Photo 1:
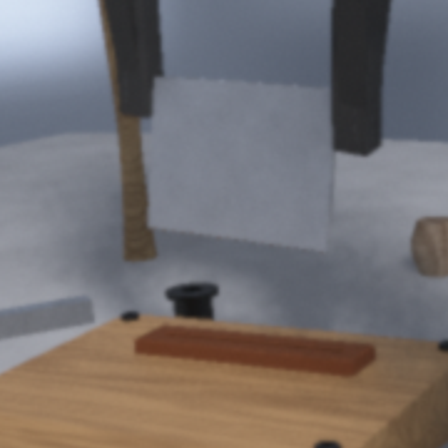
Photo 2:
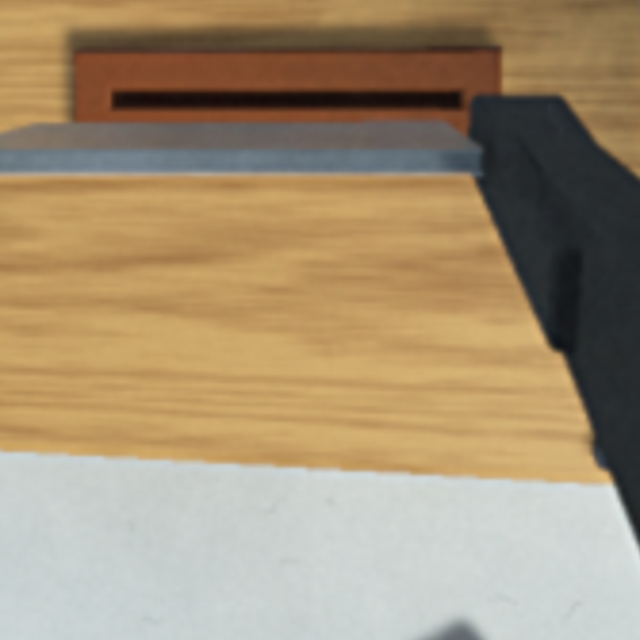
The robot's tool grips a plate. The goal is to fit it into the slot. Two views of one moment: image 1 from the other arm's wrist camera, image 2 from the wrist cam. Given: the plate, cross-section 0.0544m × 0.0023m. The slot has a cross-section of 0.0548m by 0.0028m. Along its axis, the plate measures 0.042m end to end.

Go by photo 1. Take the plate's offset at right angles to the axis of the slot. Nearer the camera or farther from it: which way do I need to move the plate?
Nearer the camera.
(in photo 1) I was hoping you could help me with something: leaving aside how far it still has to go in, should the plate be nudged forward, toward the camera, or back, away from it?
forward
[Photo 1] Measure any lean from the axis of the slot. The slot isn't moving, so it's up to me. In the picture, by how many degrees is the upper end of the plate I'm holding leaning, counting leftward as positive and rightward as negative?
-7°
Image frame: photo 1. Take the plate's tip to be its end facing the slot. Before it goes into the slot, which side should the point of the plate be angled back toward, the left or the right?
It should be angled back toward the right.
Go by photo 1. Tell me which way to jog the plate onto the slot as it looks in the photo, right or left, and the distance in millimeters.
Right, 2 millimeters
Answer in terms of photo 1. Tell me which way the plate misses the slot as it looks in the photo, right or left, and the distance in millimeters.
Left, 2 millimeters
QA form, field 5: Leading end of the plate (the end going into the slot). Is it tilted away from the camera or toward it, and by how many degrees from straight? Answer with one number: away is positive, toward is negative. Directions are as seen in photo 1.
-2°
